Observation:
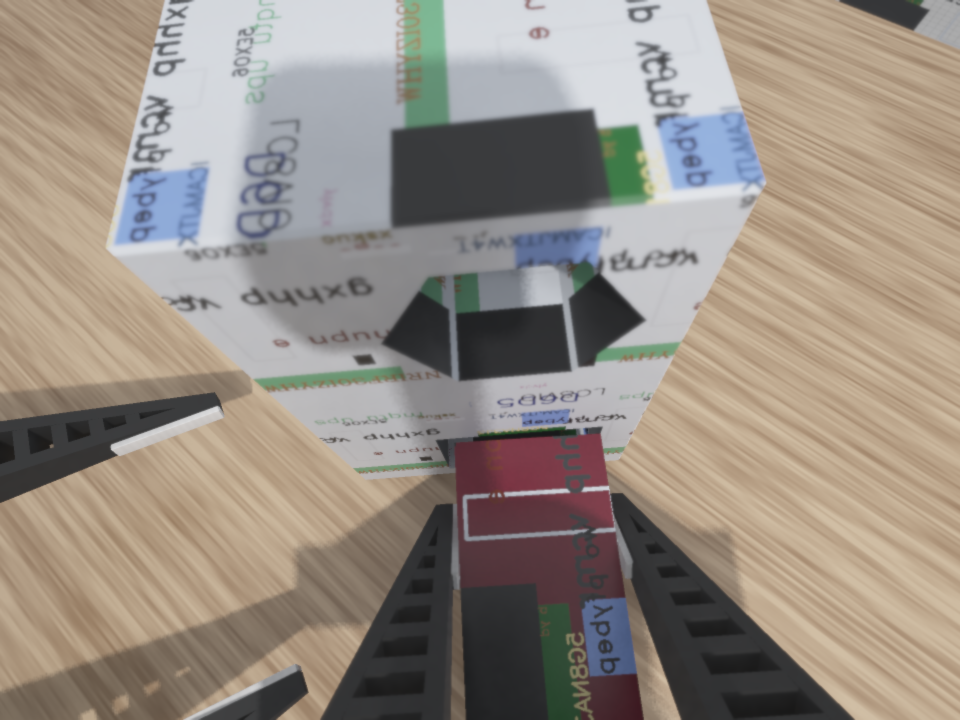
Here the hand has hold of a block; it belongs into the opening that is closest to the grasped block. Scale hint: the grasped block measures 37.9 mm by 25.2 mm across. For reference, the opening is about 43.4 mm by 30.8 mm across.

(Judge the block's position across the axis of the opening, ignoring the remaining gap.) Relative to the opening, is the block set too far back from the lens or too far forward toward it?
Too far forward toward the lens, 2 mm.
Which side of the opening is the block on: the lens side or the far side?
the lens side
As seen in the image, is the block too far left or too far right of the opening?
Too far right
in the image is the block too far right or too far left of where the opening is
too far right
